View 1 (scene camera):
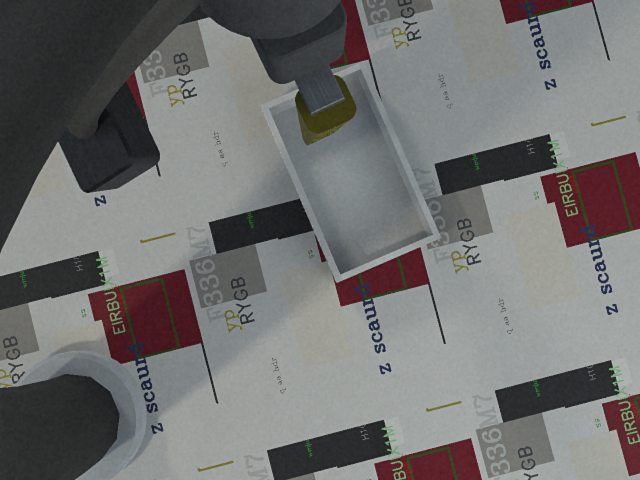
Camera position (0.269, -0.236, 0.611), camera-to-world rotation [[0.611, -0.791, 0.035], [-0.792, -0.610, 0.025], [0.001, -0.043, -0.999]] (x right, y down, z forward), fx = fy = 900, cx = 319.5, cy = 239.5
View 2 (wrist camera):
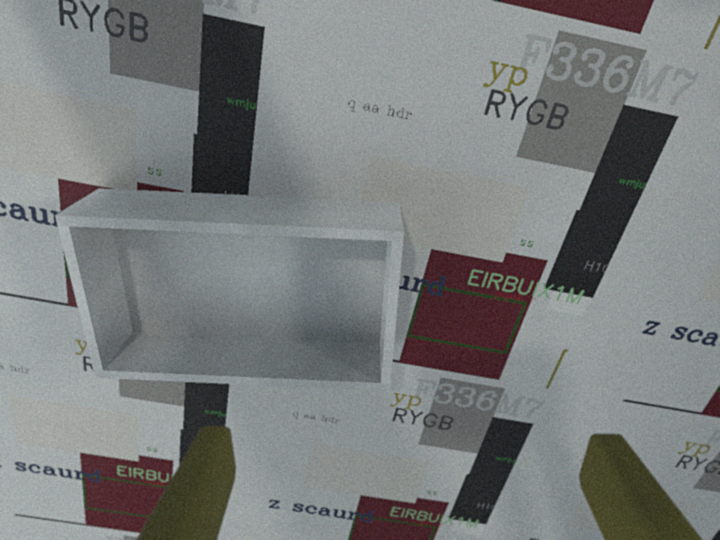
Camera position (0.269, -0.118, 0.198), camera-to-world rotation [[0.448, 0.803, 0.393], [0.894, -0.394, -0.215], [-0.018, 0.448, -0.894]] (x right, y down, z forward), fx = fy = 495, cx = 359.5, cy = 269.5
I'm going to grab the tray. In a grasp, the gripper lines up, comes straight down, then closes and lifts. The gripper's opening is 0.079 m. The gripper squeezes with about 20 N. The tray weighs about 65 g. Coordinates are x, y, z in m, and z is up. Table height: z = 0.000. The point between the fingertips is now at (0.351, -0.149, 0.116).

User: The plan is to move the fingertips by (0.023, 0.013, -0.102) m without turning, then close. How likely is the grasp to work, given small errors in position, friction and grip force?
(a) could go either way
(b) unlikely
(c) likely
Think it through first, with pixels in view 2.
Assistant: Open fingertips: (349, 290) and (537, 292)
Their height above the table: 0.014 m
Way in: clear.
The fingers overlap it by 0.018 m from their tips.
Width at the pads: 0.004 m
Once gripped, the pads press on it head-on.
Weight: about 65 g
Center of mass: (248, 285), 0.061 m horizontally from the middle of where it's gripped
The pads can hold that.
Answer: c
